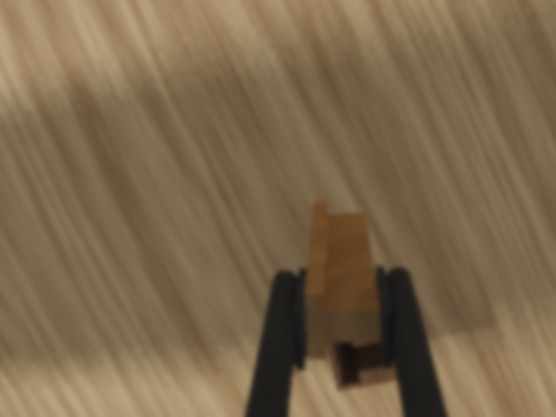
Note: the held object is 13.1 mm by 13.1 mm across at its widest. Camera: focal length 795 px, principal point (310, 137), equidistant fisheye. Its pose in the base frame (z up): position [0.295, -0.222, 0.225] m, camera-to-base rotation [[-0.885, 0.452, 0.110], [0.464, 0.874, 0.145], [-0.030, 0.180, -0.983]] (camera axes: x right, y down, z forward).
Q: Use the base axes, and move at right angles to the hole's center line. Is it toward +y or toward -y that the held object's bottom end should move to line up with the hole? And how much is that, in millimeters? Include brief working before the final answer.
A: Move to the right ≈ 4.3 mm, along [-0.92, 0.40, 0.00]
Move away from the viewer ≈ 39.5 mm, along [0.40, 0.92, 0.00]
y: 4.3 × 0.4 + 39.5 × 0.92 = 38.1 mm
=> +y, 38.1 mm

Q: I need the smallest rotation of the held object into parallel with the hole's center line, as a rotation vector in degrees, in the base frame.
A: [0, 0, 0]

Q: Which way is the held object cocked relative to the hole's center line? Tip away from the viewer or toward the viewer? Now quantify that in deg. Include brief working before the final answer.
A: If it were straight, the held object would be seen about 17° from end-on
It's seen about 17° from end-on
Its back end leans 17 - 17 = 0°
=> 0 degrees

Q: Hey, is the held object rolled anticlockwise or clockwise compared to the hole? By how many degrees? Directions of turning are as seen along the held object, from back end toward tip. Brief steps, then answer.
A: Across its tip, its midline runs from (314, 225) to (365, 224)
Matched to the hole, that would run from (315, 229) to (365, 220)
So it's rolled about 9° clockwise
=> Clockwise, 9 degrees

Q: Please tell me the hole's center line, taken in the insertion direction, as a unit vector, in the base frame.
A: [0.00, 0.00, -1.00]

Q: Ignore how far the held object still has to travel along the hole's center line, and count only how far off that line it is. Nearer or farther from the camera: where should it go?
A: farther

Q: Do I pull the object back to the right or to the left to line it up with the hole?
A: right

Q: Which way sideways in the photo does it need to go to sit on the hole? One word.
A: right

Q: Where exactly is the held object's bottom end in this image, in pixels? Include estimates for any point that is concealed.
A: (340, 225)

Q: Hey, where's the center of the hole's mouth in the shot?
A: (364, 358)

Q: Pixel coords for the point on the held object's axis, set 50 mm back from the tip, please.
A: (342, 298)

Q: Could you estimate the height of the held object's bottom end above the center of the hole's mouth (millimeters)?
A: 3.1 mm

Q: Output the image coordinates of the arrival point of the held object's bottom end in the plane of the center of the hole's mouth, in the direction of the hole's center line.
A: (340, 221)

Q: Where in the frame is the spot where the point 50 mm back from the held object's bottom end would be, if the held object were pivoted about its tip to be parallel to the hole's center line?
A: (341, 298)
